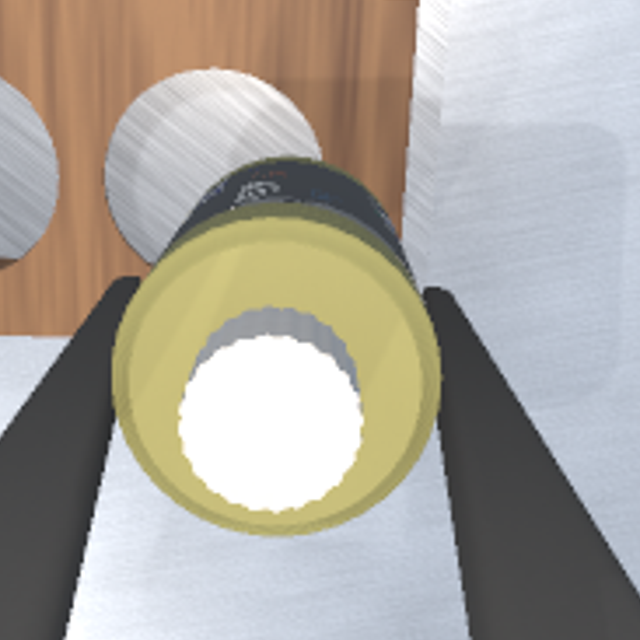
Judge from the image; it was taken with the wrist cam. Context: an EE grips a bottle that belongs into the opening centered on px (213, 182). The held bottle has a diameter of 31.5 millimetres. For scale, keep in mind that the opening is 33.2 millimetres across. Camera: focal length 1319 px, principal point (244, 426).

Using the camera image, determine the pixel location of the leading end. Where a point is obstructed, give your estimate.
(288, 267)
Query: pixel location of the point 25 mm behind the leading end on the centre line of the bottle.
(284, 303)
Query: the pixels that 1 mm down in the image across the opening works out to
6.6
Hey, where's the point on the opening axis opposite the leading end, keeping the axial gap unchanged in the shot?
(206, 207)
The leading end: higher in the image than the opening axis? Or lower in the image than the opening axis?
lower
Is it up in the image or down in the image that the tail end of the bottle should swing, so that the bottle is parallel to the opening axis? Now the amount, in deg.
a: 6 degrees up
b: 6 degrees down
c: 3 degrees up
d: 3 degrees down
b
